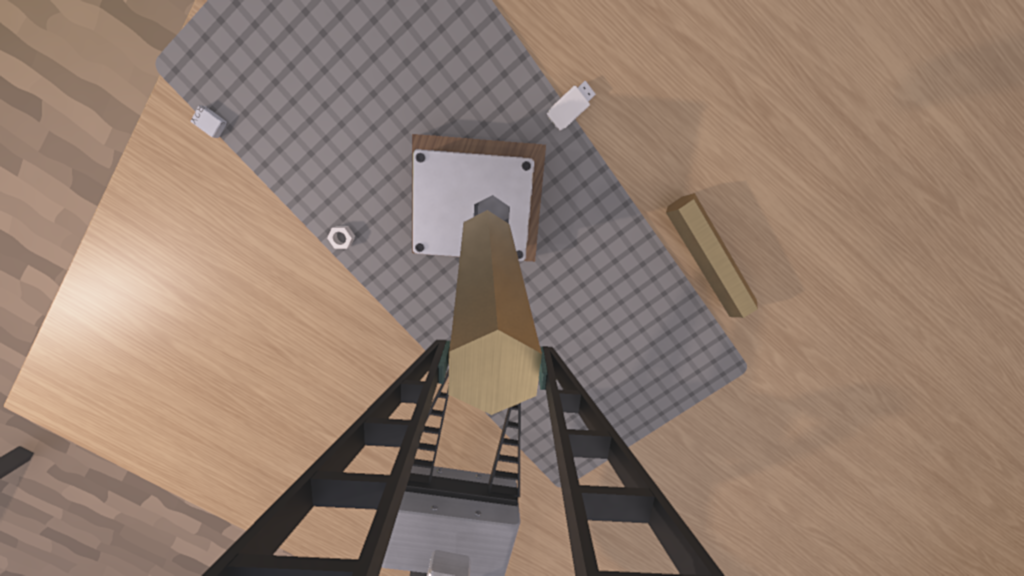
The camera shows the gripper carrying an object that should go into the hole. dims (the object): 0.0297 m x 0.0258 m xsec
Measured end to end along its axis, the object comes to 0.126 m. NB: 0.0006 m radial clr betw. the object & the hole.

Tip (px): (486, 236)
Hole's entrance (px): (491, 215)
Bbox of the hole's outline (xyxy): [473, 196, 509, 235]
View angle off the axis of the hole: 8.0°
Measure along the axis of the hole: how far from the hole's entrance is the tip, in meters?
Unclear when looking along the axis: about 0.0610 to 0.0930 m. A look from the side would settle it.
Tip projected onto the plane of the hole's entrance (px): (491, 215)
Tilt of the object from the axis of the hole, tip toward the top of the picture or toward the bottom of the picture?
Up
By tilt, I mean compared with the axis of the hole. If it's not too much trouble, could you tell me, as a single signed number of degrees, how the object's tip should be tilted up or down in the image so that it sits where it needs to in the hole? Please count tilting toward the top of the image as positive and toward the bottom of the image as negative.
-7.8°
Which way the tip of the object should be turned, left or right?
It should be turned to the right.
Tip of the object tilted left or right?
Left
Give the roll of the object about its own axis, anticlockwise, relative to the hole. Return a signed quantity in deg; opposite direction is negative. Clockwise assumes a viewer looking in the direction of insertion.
0.0
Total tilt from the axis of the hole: 8.7°
